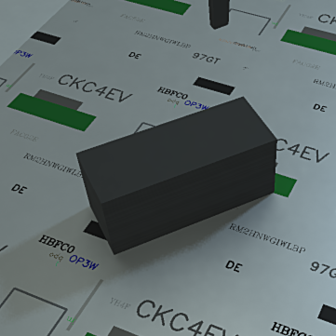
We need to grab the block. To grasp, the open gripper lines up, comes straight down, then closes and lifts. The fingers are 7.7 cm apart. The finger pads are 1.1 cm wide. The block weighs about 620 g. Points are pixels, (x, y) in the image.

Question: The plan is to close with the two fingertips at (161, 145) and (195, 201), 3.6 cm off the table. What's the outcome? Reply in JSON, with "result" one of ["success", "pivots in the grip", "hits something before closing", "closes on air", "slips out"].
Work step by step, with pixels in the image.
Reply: Way in: clear.
The fingers overlap it by 3.2 cm from their tips.
Width at the pads: 6.3 cm
Once gripped, the pads press on it head-on.
Weight: about 620 g
Center of mass: (180, 173), 0.3 cm horizontally from the middle of where it's gripped
The pads can hold that.
Answer: {"result": "success"}
